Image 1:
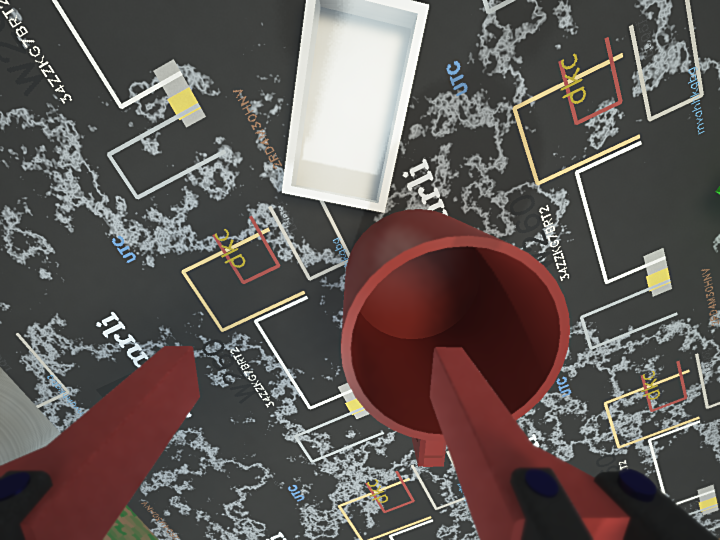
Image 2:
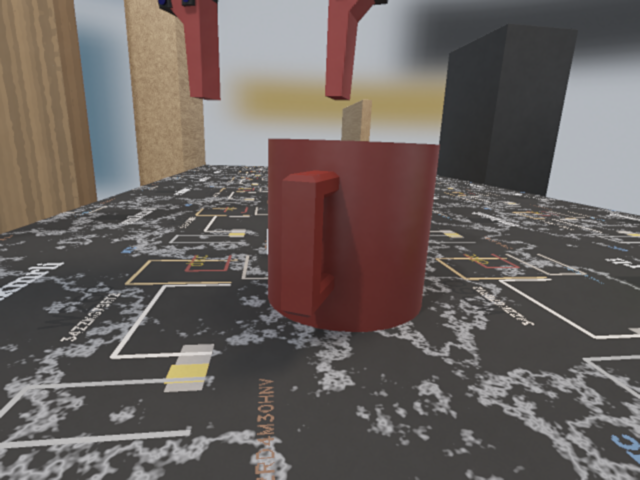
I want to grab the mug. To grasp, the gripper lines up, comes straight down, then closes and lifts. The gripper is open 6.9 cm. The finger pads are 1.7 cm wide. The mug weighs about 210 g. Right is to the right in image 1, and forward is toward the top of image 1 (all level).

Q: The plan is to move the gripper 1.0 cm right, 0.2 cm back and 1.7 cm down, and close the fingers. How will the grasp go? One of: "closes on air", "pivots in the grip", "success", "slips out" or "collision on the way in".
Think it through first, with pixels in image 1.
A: Open fingertips: (247, 349) and (447, 350)
Their height above the table: 8.5 cm
Way in: clear.
Between the pads: nothing. They close 0.4 cm short of it.
Answer: closes on air

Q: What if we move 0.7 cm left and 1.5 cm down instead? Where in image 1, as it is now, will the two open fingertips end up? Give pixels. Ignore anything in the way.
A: (196, 348) and (402, 349)

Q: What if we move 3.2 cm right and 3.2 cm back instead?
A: (310, 457) and (522, 456)

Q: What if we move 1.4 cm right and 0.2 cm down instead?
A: (248, 366) and (477, 367)

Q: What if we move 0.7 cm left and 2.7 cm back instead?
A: (185, 446) and (404, 445)
